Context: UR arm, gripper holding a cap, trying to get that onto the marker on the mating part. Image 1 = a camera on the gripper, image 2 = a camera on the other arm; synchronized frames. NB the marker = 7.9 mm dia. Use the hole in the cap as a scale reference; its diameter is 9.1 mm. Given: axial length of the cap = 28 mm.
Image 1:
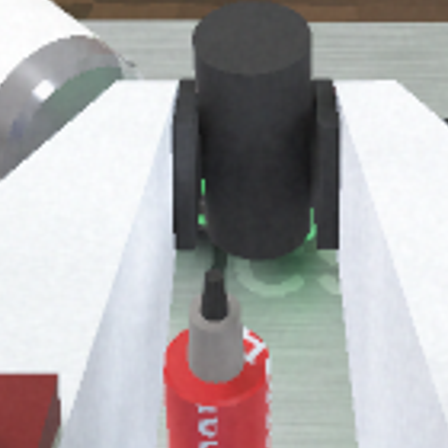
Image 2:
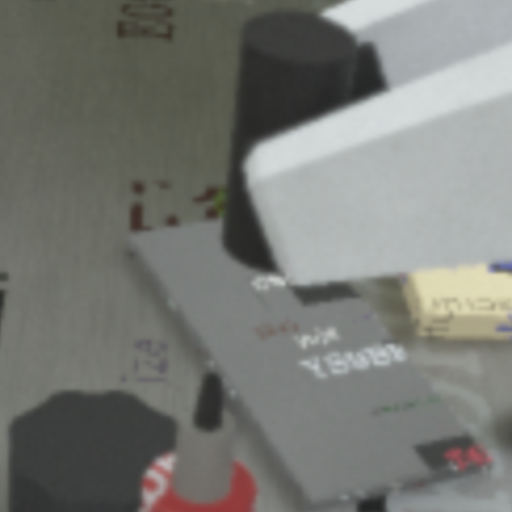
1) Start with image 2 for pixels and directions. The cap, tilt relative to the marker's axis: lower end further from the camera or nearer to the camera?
further

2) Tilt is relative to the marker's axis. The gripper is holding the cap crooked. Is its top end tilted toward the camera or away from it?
toward

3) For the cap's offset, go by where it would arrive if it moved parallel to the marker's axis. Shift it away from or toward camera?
Toward

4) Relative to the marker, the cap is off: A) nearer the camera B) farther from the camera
B

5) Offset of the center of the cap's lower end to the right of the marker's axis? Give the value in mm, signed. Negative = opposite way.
5.5

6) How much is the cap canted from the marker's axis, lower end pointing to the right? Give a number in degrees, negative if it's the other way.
0
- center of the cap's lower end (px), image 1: (259, 222)
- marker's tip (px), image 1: (213, 275)
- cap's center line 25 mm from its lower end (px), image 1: (252, 59)
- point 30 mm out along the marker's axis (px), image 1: (208, 101)
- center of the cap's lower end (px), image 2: (273, 244)
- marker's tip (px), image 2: (212, 378)
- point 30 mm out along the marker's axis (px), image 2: (235, 167)
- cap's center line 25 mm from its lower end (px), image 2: (296, 61)
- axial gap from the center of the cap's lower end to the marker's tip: 16.2 mm
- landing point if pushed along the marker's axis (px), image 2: (259, 352)
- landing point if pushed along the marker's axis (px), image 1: (259, 311)

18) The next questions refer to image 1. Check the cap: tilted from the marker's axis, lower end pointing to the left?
no

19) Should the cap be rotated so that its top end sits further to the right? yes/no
yes
